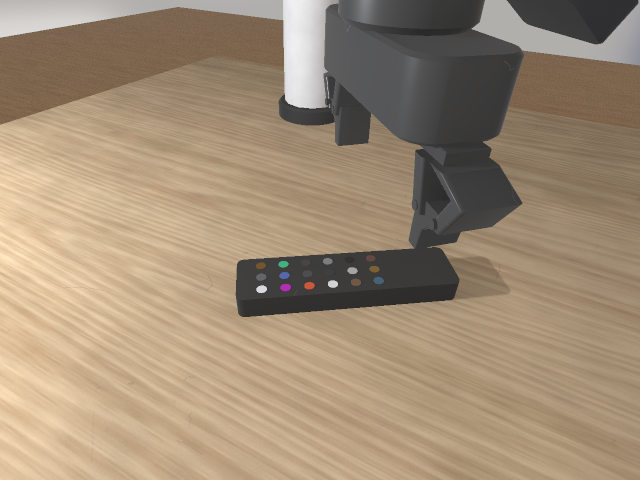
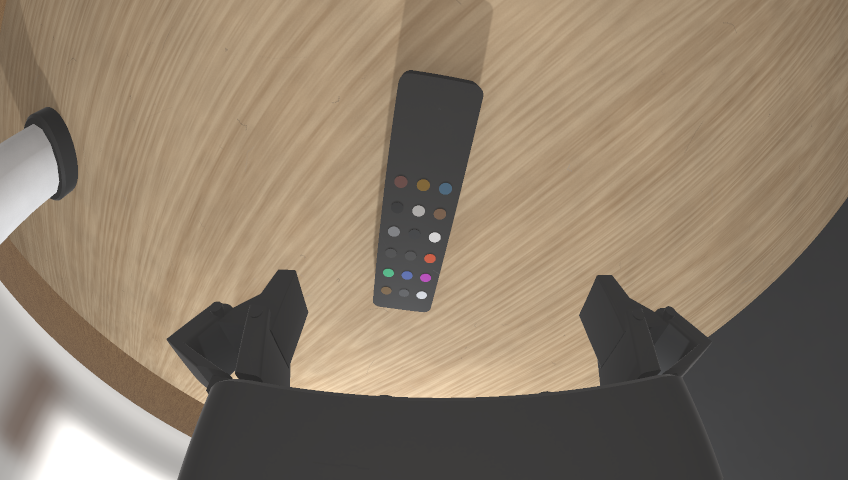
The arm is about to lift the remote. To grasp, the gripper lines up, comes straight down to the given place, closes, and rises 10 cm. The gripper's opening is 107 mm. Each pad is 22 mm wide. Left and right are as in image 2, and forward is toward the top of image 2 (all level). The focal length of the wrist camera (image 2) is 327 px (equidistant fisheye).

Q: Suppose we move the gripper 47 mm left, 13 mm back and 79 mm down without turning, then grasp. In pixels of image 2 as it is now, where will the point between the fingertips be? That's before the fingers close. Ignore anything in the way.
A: (359, 214)

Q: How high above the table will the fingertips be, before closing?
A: 13 mm

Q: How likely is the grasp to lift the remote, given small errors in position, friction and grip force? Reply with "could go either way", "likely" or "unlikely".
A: could go either way

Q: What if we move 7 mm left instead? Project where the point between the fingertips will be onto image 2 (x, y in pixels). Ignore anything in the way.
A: (431, 298)
